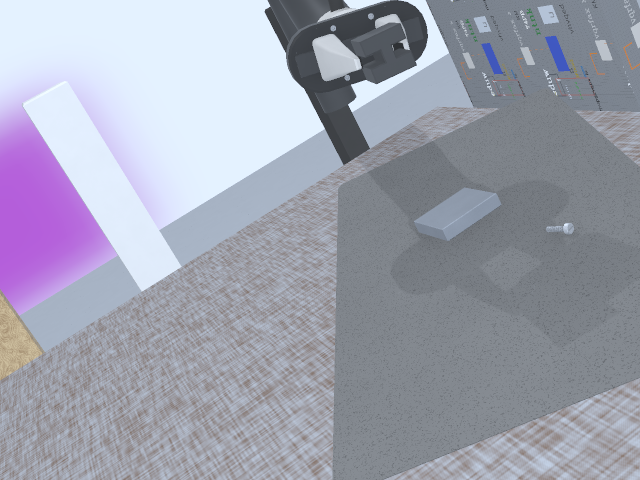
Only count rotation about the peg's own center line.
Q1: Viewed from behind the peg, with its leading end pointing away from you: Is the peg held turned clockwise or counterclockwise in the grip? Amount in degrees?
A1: 7.0° clockwise
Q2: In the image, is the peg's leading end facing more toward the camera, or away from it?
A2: toward
